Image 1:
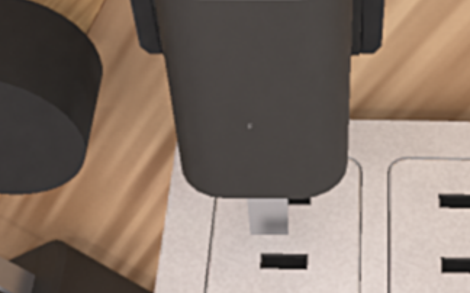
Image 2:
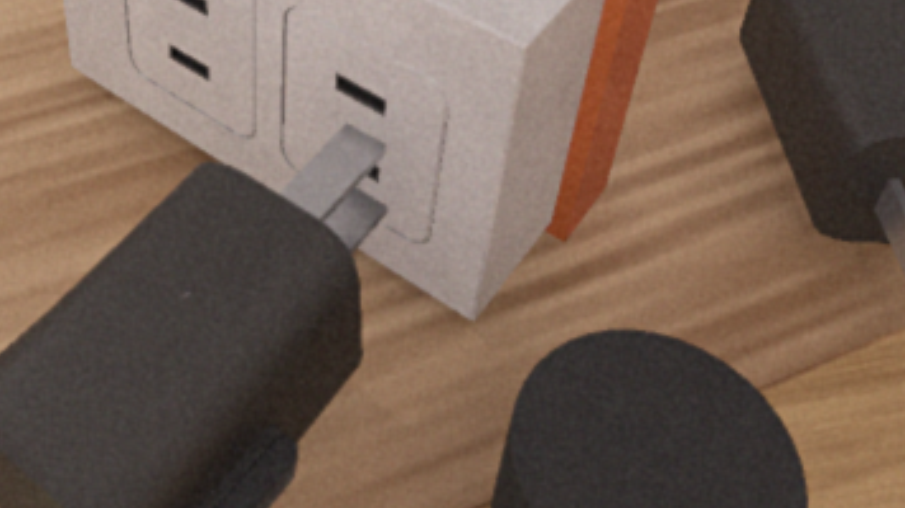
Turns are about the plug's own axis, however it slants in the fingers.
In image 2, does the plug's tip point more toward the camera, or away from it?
Away
